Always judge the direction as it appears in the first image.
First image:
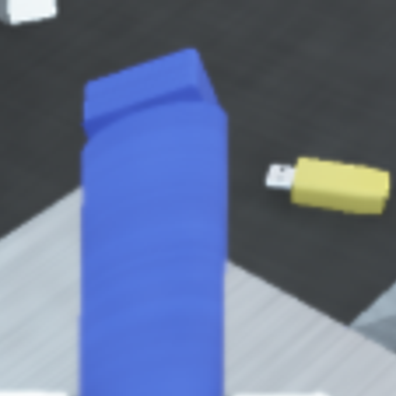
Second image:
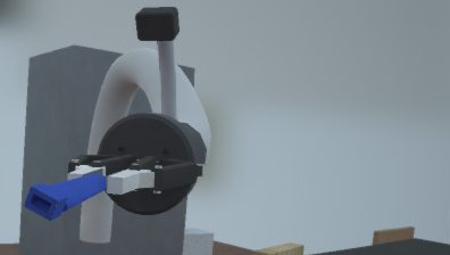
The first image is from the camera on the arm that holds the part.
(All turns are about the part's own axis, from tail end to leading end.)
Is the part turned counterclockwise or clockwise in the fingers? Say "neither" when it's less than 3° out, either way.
counterclockwise
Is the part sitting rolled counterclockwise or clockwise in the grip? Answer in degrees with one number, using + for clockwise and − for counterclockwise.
-21.6
